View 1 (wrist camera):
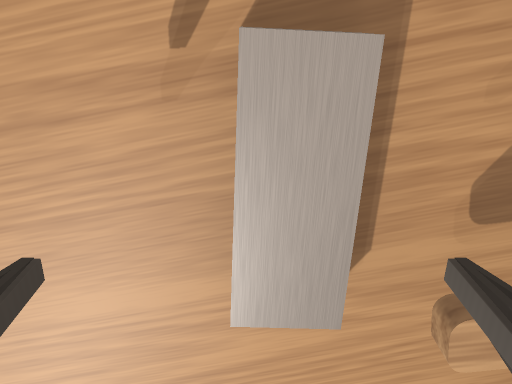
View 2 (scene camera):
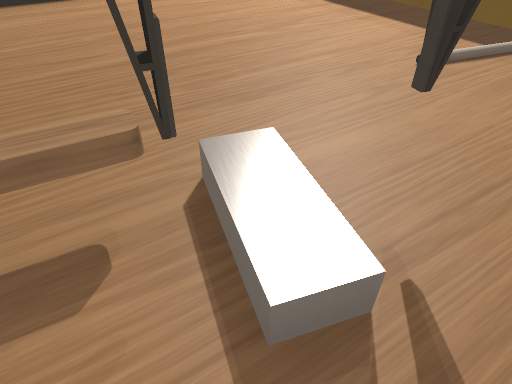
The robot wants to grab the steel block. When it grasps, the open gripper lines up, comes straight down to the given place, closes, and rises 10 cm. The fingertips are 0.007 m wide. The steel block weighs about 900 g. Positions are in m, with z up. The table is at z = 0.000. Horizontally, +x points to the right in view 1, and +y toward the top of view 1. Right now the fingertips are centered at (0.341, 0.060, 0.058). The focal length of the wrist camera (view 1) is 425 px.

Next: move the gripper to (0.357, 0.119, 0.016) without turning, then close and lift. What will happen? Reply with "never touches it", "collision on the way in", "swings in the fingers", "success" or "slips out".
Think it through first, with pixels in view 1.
Open fingertips: (119, 31) and (466, 35)
Their height above the table: 0.016 m
Way in: clear.
The fingers overlap it by 0.009 m from their tips.
Width at the pads: 0.042 m
Once gripped, the pads press on it head-on.
Weight: about 900 g
Center of mass: (293, 187), 0.053 m horizontally from the middle of where it's gripped
That's more twist than the pads can resist.
Answer: swings in the fingers
